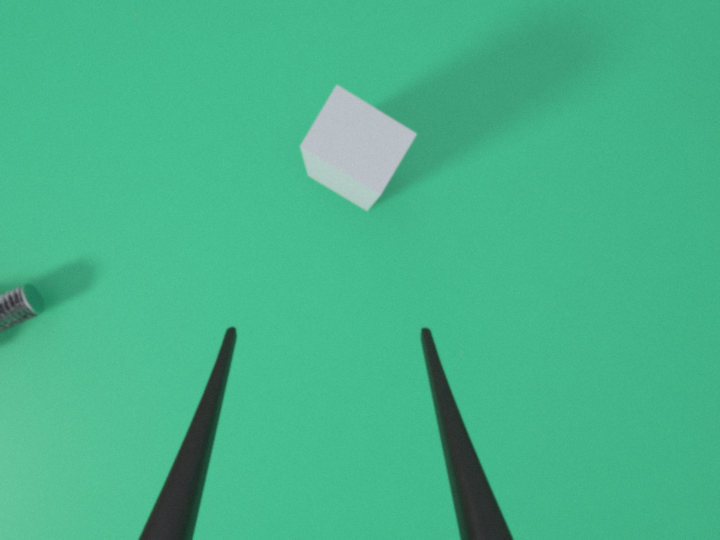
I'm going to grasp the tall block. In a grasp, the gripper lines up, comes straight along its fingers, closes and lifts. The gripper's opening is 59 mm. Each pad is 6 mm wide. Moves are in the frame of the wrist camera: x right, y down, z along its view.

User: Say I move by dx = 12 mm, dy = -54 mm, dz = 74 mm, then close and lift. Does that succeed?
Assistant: No.

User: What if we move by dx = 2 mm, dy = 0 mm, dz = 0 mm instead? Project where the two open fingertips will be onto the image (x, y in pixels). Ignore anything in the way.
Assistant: (241, 332) and (425, 333)

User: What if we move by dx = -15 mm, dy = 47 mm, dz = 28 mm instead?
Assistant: (212, 452) and (373, 451)

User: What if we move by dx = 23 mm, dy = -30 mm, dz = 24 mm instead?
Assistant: (314, 243) and (477, 244)

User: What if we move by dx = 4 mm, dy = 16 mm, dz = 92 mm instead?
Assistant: (286, 345) and (409, 345)
